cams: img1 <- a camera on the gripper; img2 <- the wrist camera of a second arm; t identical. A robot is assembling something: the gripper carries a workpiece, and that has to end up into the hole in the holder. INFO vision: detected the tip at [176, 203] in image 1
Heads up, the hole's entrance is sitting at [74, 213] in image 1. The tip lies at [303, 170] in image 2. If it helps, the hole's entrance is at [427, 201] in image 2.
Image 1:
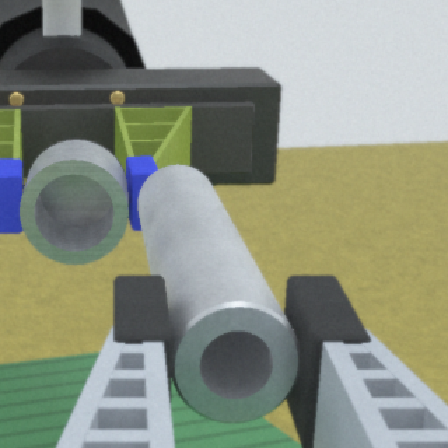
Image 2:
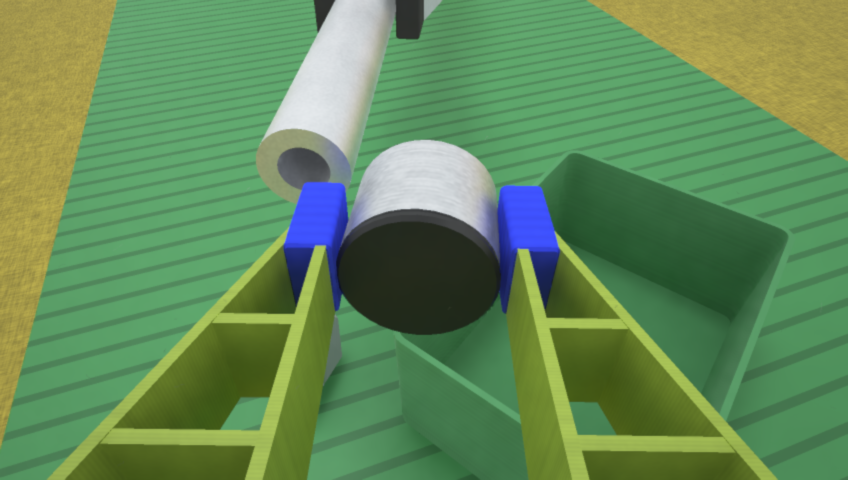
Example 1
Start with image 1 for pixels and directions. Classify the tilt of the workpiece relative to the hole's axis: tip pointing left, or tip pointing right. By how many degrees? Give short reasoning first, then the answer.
Tip at [176, 203]
50 mm back along its center line: [195, 254]
If it were straight, that would be at [189, 269]
The difference has a component of 5.9 px right
At about 4.59 px/mm, that's 5.9 / 4.59 = 1.3 mm
Its tail end leans asin(1.3 / 50) = 1° that way, so its tip points left
So: Left, 1°
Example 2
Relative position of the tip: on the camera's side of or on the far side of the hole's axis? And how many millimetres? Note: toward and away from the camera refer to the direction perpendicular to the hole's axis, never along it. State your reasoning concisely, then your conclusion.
Image 1: tip at [176, 203], hole at [74, 213]
Image 2: tip at [303, 170], hole at [427, 201]
Let g be the gap along the axis, d the offset away from image 1's camera, and s the offset to the right in image 1
s ≈ 27.3 mm
In image 1 it looks -5.9 mm out along the axis: 0.3 g + 0.94 d - 0.16 s = -5.9
In image 2 it looks 3.2 mm out along the axis: 0.59 g - 0.81 d - 0.04 s = 3.2
Solving: g = 3.5 mm, d = -2.7 mm
So: Camera's side, 2.7 mm
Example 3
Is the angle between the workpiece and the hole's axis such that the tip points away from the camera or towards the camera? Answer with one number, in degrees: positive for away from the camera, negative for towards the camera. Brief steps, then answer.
Tip at [176, 203]
50 mm back along its center line: [195, 254]
If it were straight, that would be at [189, 269]
The difference has a component of 15.0 px towards the camera
At about 4.33 px/mm, that's 15.0 / 4.33 = 3.5 mm
Its tail end leans asin(3.5 / 50) = 4° that way, so its tip points away from the camera
So: 4
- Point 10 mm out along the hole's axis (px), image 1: [72, 224]
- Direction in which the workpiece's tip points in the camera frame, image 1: [-0.02, -0.36, 0.93]
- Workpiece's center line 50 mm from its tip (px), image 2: [343, 66]
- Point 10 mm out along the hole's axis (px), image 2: [430, 175]
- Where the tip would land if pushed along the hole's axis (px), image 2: [299, 179]
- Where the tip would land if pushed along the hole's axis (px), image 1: [176, 200]
